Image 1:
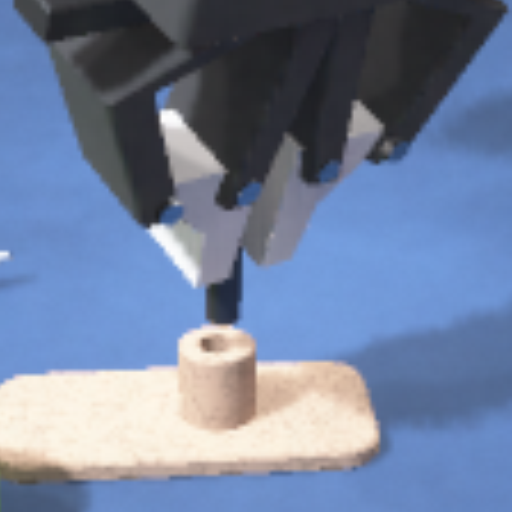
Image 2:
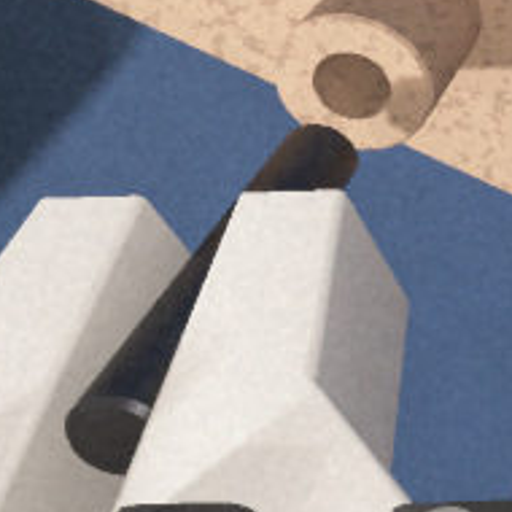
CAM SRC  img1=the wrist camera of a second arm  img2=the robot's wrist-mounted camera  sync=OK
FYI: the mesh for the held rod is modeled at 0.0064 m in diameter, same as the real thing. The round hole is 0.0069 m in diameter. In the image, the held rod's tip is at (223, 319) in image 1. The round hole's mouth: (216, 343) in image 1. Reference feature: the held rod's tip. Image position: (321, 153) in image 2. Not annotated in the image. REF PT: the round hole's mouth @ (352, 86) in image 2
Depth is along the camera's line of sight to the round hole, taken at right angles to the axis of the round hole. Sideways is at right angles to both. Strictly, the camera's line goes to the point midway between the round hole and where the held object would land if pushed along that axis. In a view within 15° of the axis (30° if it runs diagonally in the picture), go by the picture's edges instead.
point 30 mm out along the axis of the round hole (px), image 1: (214, 192)
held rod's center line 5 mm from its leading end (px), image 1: (223, 293)
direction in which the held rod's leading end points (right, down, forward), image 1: [0.02, 0.91, 0.42]
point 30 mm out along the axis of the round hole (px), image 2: (156, 333)
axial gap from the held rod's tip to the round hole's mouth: 6.4 mm
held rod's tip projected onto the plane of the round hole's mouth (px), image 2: (353, 111)
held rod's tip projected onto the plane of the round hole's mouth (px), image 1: (223, 350)

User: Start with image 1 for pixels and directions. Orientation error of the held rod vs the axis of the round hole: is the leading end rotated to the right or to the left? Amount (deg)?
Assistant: left, 1.2°

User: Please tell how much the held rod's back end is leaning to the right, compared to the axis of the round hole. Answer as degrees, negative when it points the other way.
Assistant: 1.2

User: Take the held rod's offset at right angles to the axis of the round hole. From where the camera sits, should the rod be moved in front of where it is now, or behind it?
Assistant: behind

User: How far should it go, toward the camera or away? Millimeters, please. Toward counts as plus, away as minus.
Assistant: -2.4 mm

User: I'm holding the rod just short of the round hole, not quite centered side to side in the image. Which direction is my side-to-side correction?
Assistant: Leftward.

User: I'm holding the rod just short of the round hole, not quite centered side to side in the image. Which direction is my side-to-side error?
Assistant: Rightward.

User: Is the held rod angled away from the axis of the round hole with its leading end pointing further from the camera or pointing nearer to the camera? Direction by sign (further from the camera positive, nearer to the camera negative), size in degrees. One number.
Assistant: -1.5

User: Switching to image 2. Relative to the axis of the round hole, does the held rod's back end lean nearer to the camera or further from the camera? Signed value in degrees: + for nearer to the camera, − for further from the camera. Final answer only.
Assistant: 1.6

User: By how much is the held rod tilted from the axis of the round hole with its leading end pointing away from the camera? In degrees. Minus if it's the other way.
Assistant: 1.6
